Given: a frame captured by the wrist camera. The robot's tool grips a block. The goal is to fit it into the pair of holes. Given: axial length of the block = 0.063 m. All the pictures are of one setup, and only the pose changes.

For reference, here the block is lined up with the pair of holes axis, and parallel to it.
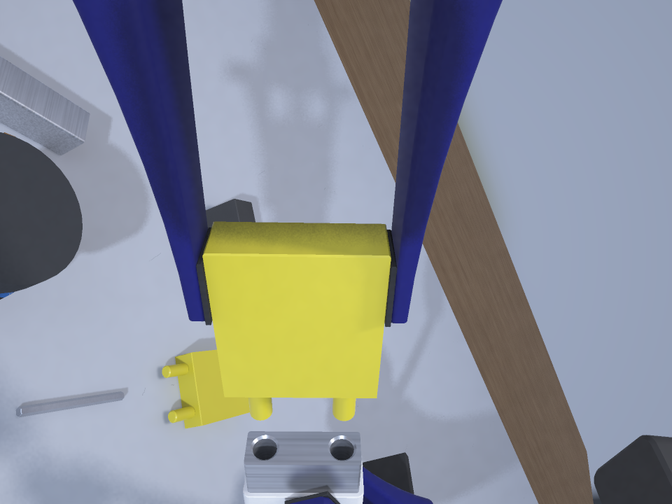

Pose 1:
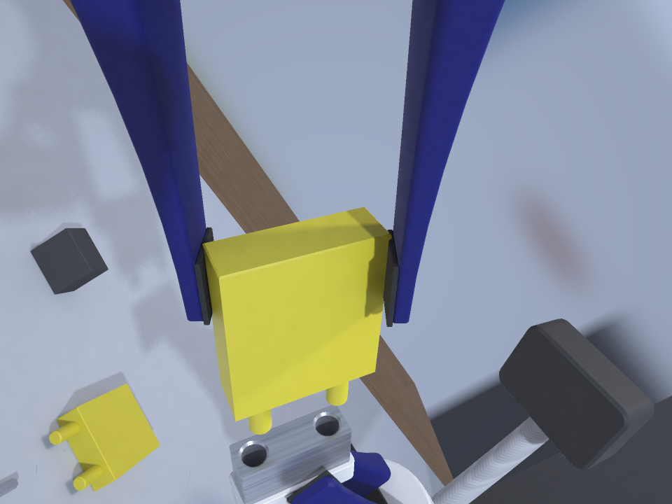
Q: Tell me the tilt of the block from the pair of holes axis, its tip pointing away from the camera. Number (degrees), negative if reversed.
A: 1
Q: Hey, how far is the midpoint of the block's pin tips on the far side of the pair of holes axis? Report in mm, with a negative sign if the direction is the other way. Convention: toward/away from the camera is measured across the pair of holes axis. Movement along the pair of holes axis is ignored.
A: 1.1
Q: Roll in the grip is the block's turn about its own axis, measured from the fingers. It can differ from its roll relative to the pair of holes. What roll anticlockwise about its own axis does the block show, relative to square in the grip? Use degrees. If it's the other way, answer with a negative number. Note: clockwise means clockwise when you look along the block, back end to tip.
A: 25
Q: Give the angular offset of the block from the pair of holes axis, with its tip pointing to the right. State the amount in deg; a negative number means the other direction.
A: -1
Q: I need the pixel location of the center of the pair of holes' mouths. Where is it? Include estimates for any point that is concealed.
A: (291, 438)
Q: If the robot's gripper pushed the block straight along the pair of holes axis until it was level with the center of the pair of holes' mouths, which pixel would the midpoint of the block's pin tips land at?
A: (300, 434)

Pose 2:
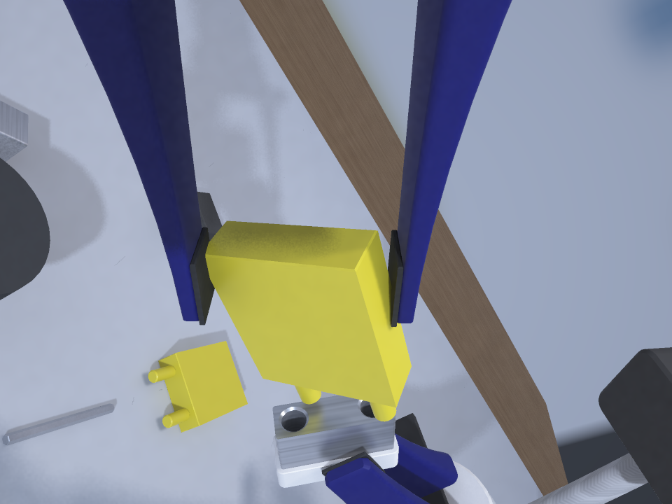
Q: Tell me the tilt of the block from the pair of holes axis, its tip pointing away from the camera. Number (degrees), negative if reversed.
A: 2
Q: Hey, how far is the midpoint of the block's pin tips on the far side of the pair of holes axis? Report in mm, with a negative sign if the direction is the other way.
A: -0.9
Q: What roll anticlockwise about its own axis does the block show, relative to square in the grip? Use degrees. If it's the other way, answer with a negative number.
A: -24
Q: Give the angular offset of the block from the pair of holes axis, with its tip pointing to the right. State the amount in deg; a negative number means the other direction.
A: 12
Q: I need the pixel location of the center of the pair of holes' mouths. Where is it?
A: (333, 412)
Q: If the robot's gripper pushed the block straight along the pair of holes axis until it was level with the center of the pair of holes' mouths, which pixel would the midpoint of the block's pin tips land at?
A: (347, 414)

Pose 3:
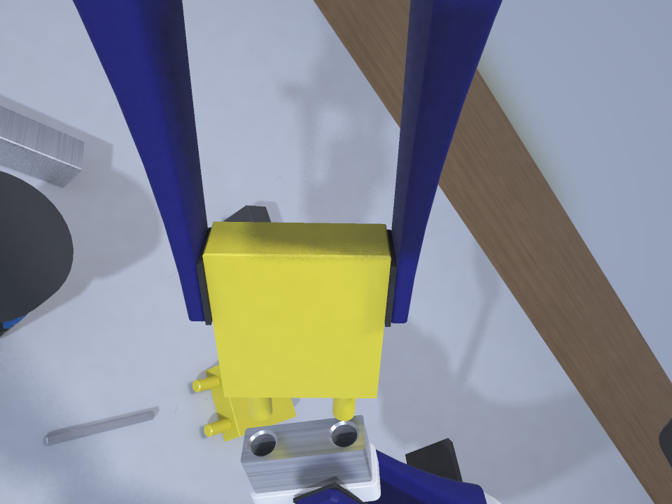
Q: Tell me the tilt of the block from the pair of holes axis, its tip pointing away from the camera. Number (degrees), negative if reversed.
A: 4
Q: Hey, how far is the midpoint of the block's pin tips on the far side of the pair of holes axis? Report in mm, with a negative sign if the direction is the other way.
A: 5.2
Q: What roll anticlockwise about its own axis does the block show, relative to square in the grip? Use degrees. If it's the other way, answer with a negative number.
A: 0
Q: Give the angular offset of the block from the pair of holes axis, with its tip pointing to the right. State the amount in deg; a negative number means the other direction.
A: -10
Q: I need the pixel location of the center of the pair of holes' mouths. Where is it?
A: (302, 438)
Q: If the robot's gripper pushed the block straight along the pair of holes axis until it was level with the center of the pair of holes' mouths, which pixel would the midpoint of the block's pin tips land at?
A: (305, 422)
